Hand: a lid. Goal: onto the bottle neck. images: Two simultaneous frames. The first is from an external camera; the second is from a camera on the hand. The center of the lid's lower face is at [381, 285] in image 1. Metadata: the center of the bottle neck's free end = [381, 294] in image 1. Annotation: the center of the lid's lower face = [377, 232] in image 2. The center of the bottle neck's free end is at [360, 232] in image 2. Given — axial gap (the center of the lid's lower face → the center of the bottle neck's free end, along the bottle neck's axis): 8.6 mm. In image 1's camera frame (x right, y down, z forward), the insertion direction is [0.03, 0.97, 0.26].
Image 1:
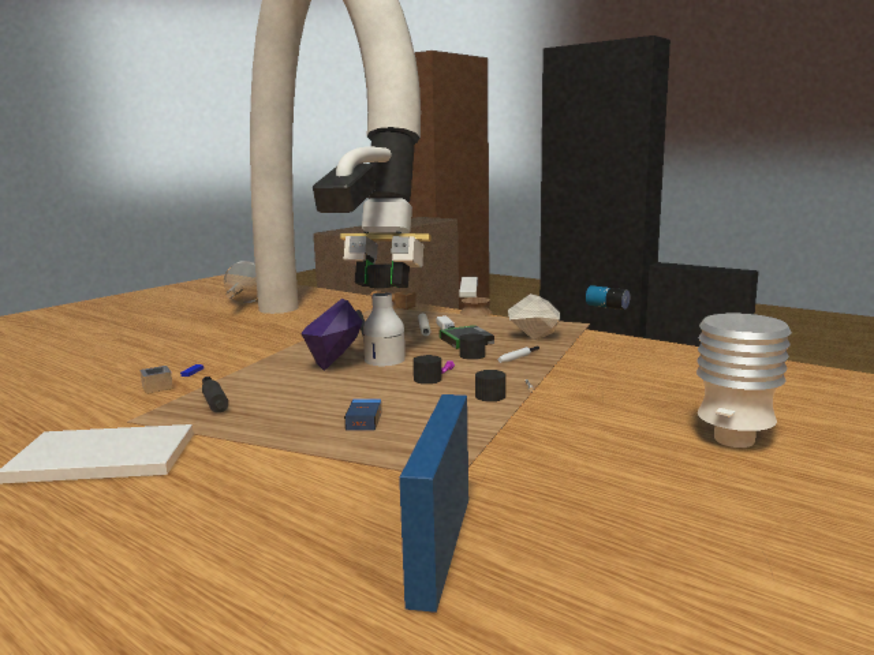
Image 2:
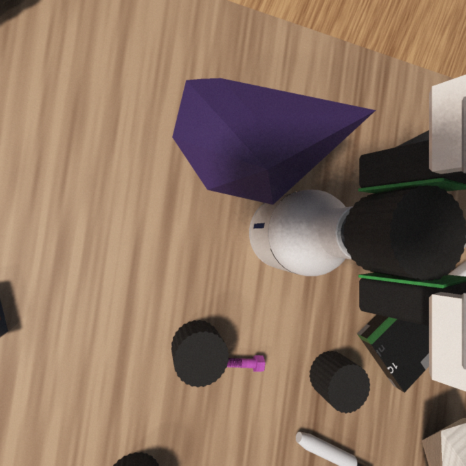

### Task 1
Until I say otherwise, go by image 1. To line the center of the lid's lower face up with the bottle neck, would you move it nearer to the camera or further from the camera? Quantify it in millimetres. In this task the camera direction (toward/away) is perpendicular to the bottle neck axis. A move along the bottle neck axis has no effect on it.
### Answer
nearer, 0.1 mm
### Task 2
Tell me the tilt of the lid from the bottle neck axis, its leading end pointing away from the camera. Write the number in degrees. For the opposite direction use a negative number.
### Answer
-0.2
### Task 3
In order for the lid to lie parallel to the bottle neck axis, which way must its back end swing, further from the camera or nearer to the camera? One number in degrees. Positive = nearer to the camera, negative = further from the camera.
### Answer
0.2
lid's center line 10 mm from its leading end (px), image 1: [381, 275]
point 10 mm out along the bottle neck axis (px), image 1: [381, 284]
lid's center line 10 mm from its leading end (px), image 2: [400, 233]
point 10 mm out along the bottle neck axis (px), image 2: [380, 232]
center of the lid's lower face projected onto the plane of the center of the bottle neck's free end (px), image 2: [360, 232]
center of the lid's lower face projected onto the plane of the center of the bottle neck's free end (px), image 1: [382, 294]
